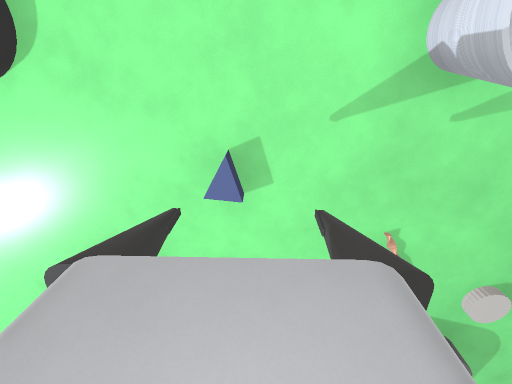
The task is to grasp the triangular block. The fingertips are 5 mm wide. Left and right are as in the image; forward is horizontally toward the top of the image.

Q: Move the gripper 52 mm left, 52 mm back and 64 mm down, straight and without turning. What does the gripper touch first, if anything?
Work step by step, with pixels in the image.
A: Path of the gripper's tip: (247, 211) to (198, 227)
Height above the table: 79 mm to 14 mm
Nothing is in the way.
Answer: Nothing

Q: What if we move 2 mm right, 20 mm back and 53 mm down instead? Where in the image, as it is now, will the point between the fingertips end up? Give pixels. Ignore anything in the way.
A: (253, 203)

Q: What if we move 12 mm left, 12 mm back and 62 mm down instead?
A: (237, 190)
